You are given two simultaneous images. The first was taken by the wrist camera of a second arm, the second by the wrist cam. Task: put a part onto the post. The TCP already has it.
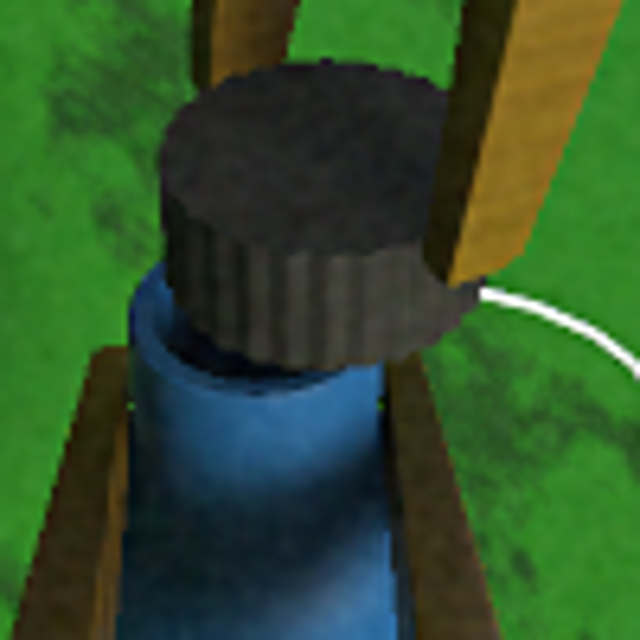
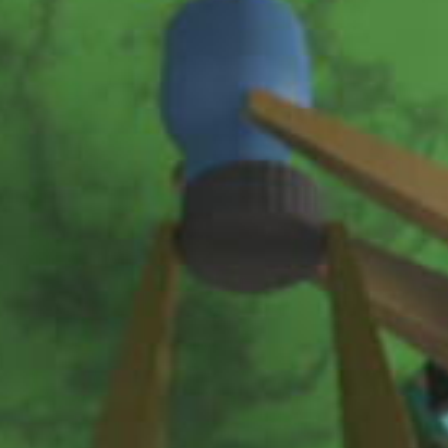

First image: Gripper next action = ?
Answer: Move the part 6.3 mm left. Then push it straight on.
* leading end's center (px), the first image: (325, 261)
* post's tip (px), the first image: (255, 309)
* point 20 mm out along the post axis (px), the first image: (255, 136)
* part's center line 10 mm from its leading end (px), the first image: (326, 173)
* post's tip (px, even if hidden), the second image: (235, 202)
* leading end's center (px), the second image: (251, 205)
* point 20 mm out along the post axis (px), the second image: (235, 276)
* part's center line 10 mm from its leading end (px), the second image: (251, 243)
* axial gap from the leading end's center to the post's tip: 5.6 mm
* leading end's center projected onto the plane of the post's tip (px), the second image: (251, 186)
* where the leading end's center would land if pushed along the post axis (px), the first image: (324, 306)
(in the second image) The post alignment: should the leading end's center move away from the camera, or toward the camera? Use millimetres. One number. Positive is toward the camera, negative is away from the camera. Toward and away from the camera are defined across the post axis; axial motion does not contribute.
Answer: -5.3
